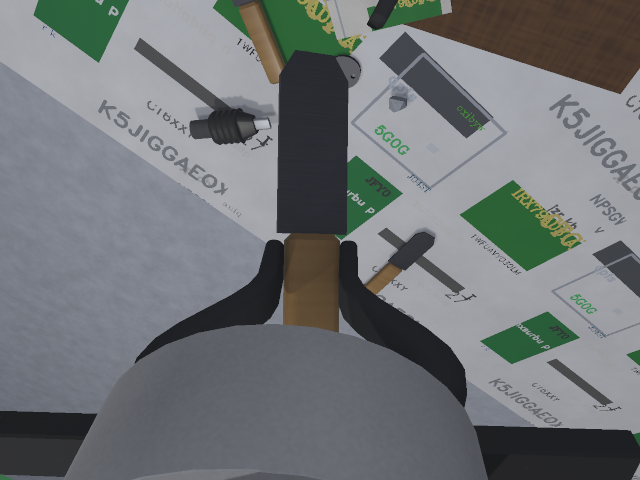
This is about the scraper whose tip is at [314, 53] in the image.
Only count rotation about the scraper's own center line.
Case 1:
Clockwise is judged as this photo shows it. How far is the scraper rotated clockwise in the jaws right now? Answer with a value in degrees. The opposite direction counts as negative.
+22

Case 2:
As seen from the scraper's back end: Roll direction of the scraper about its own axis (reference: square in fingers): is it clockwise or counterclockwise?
clockwise

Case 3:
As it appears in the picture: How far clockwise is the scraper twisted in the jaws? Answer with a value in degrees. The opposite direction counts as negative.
+22

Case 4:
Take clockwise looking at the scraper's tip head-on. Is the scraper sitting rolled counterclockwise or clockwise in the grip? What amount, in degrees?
22° counterclockwise

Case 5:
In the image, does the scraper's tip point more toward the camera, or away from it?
away
